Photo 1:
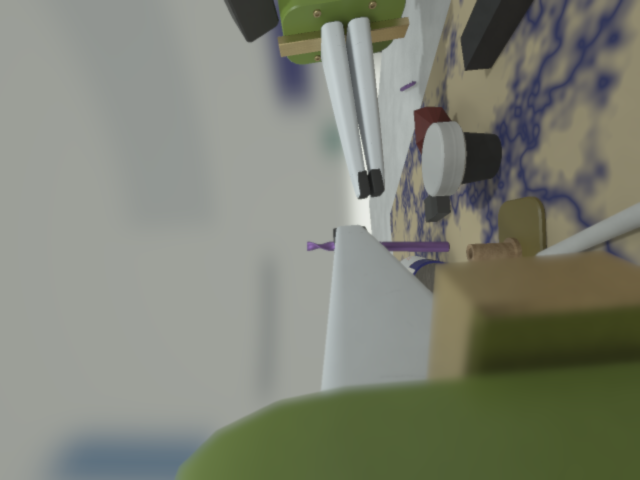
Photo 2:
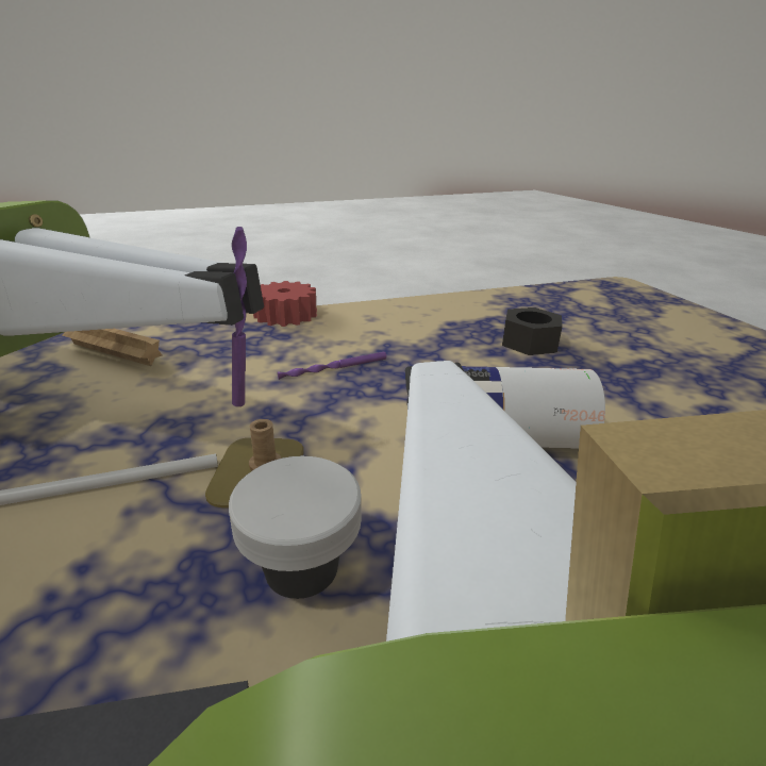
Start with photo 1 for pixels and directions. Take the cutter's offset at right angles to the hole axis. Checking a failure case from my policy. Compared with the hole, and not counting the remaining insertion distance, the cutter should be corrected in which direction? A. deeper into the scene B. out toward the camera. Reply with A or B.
A

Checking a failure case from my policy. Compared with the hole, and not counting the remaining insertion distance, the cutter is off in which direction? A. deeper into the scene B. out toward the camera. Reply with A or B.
B

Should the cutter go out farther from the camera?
Yes

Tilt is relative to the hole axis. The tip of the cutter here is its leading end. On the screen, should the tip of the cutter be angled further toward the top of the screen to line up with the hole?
Yes

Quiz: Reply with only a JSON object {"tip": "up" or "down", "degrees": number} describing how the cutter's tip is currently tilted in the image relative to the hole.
{"tip": "down", "degrees": 3}

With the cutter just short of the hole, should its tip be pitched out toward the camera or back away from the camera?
Back away from the camera

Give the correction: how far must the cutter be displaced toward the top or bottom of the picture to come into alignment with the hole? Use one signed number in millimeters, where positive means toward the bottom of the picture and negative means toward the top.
+3.2 mm

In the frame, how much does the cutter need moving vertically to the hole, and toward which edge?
3.2 mm, toward the bottom edge
